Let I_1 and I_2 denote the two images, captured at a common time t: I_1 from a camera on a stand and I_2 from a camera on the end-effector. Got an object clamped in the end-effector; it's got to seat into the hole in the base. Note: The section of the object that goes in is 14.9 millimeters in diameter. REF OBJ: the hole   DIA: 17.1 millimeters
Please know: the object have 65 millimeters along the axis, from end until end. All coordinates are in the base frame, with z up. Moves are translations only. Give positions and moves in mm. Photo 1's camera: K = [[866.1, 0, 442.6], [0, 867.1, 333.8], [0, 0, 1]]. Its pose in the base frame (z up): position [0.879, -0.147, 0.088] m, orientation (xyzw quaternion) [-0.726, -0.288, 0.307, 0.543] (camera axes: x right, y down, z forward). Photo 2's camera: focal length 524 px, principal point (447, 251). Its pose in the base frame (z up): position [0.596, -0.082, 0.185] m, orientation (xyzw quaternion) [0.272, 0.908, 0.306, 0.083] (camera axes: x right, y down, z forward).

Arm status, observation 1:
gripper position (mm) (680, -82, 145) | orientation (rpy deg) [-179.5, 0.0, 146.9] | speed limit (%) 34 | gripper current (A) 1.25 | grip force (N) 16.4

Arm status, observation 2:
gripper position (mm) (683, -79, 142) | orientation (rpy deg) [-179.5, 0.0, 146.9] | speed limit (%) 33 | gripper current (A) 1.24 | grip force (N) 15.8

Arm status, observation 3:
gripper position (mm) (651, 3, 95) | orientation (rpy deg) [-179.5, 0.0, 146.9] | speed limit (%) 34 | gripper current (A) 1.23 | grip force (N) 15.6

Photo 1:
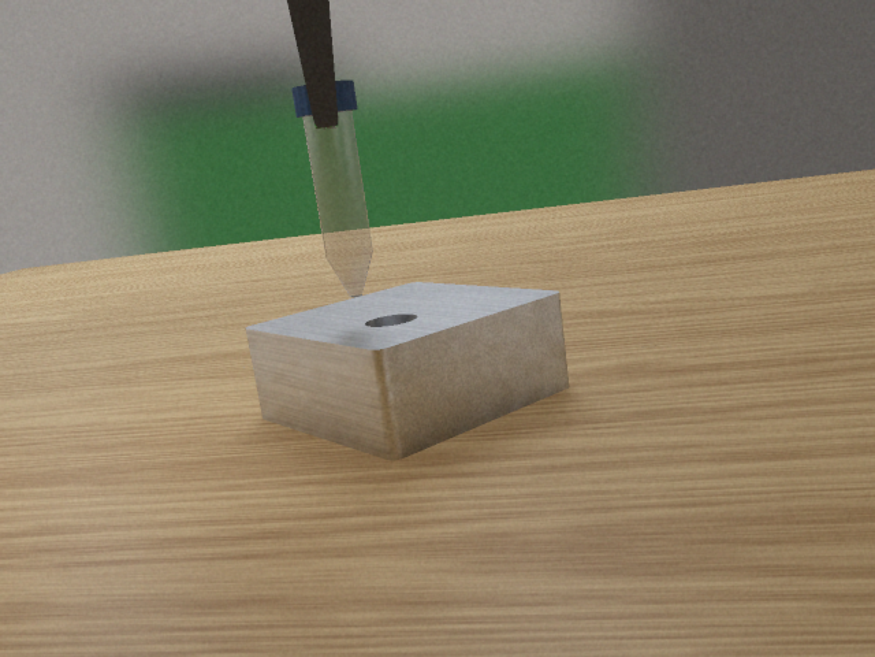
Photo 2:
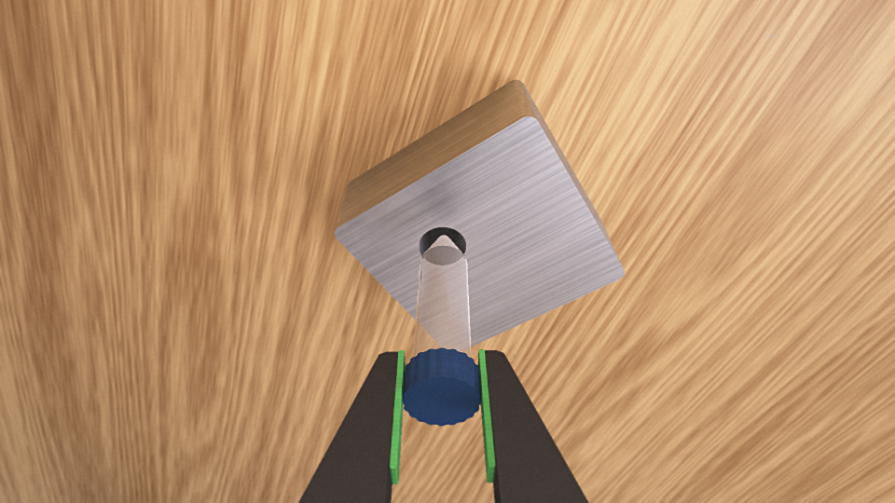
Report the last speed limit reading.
34%
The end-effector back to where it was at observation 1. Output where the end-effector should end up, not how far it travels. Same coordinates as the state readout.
(680, -82, 145)
